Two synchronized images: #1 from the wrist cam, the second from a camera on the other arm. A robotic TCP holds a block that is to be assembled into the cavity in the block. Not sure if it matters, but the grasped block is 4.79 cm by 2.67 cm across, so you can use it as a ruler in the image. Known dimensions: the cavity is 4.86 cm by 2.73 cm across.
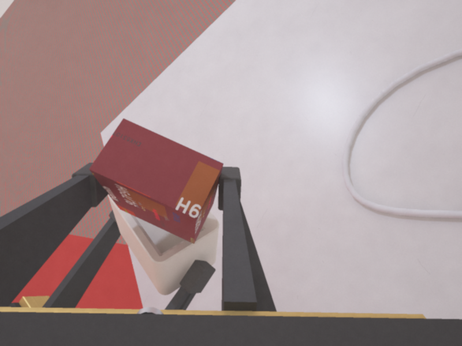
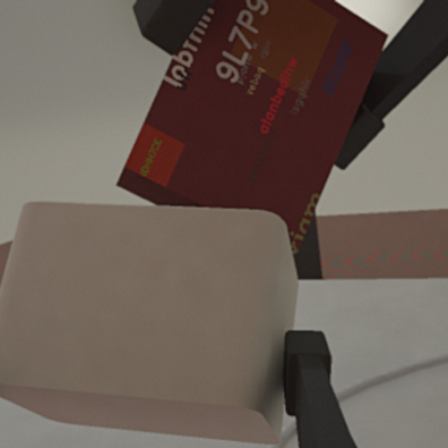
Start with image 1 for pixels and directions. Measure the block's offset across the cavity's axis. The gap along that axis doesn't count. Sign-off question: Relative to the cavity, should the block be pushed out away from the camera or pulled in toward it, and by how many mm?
Out away from the camera, 4 mm

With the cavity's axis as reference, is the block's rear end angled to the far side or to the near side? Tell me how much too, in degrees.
20.6 degrees to the near side

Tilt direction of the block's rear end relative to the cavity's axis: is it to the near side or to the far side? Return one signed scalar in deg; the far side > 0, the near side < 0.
-20.6

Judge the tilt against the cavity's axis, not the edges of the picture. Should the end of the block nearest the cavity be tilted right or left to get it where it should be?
left

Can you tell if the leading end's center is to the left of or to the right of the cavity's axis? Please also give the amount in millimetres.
5 mm right

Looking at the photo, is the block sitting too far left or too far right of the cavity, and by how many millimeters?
Too far right, 5 mm

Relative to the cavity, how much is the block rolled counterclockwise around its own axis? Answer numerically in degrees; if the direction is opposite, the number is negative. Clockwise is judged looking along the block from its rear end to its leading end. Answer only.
30.0

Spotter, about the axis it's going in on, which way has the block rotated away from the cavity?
Counterclockwise

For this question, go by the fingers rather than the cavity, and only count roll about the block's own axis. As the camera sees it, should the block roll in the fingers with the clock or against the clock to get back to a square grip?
against the clock

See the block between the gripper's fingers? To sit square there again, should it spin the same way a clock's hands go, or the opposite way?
It should spin the opposite way to a clock's hands, by 22.7°.
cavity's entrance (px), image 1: x=160, y=211
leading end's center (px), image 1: x=167, y=206
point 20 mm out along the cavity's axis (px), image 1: x=157, y=191
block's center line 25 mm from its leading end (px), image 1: x=164, y=193
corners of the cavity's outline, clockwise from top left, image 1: x=121, y=196, x=159, y=177, x=200, y=228, x=161, y=252
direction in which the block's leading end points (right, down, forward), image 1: [-0.12, 0.36, 0.93]
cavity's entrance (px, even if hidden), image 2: x=176, y=244
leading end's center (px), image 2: x=203, y=218
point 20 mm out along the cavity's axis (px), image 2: x=188, y=177
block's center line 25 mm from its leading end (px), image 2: x=239, y=134
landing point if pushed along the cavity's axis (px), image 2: x=197, y=249
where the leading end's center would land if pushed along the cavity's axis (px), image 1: x=168, y=215
